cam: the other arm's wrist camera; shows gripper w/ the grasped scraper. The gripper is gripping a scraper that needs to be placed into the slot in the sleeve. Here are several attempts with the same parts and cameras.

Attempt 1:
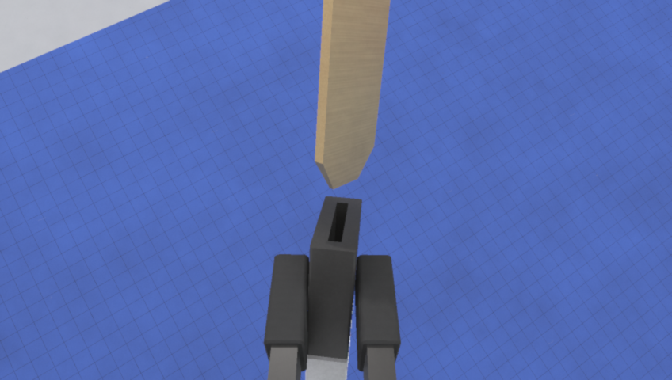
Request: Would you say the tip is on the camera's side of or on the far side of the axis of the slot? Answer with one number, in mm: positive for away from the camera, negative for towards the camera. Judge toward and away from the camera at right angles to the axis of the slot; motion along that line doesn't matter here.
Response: -2.6
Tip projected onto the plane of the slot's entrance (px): (341, 224)
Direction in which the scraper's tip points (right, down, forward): [-0.07, 0.92, 0.38]

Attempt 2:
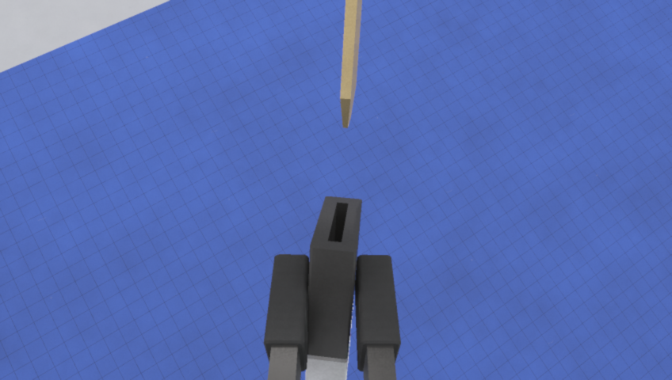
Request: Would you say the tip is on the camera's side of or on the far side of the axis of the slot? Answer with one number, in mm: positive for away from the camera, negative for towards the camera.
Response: 3.6
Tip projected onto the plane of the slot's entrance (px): (340, 214)
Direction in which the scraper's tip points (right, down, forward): [-0.05, 0.92, 0.39]

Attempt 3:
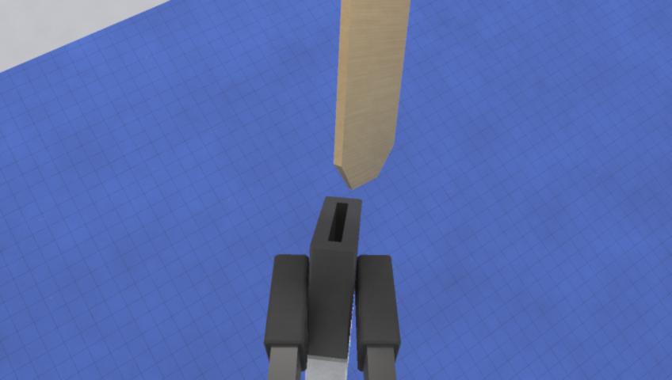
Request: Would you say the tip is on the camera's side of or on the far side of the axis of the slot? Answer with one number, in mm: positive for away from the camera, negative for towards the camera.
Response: -1.0
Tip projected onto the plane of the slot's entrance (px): (359, 223)
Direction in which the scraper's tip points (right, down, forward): [-0.05, 0.90, 0.44]

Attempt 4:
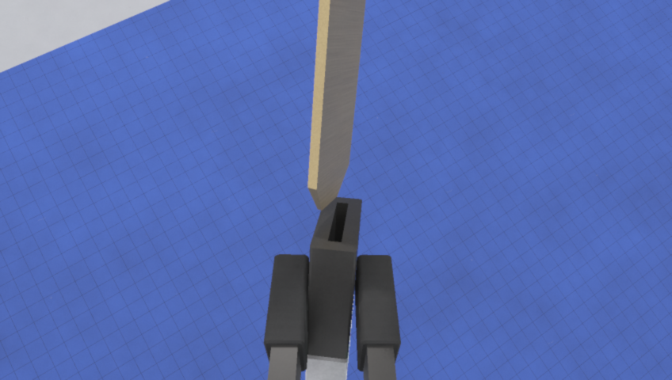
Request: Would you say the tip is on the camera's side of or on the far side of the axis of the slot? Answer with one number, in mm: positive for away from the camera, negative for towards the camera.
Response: 1.1
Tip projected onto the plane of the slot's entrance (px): (327, 217)
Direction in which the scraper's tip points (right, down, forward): [-0.08, 0.92, 0.39]

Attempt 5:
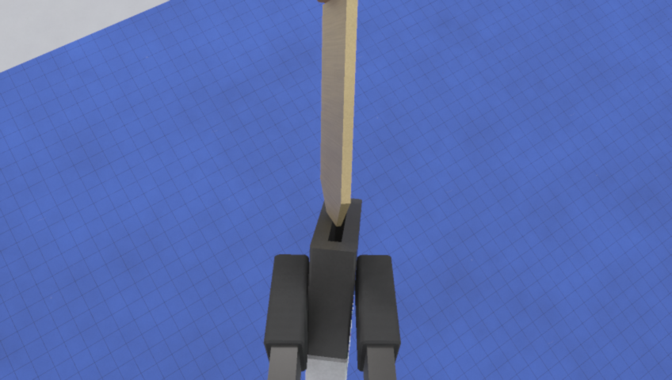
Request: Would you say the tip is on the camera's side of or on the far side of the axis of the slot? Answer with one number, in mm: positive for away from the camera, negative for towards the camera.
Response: -1.2
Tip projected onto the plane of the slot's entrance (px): (333, 222)
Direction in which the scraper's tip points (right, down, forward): [-0.02, 0.96, 0.29]

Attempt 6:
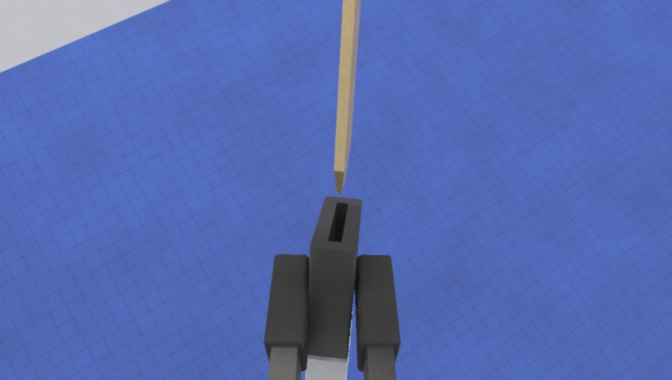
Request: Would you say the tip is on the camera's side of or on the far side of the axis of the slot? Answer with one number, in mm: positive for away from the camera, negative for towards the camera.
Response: 0.0
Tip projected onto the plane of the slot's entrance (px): (339, 220)
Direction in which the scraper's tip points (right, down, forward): [-0.05, 0.92, 0.39]

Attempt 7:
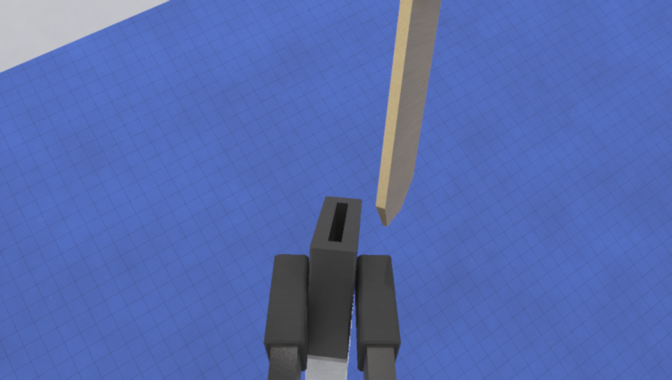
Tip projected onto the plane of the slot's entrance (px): (391, 225)
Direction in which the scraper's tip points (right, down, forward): [-0.06, 0.90, 0.44]

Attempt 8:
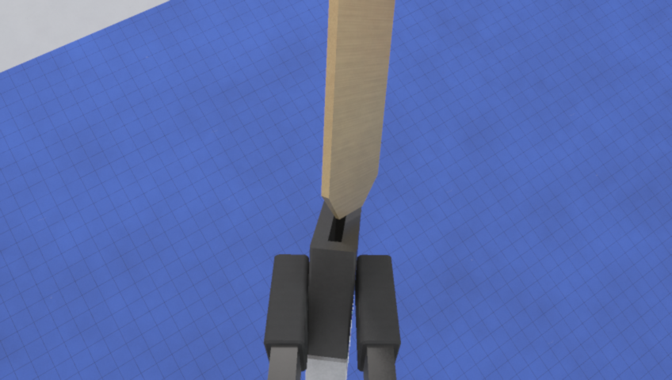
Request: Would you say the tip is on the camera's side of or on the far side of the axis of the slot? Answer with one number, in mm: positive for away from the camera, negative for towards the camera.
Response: -0.4
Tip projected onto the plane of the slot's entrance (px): (348, 221)
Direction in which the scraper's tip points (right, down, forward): [-0.05, 0.91, 0.40]
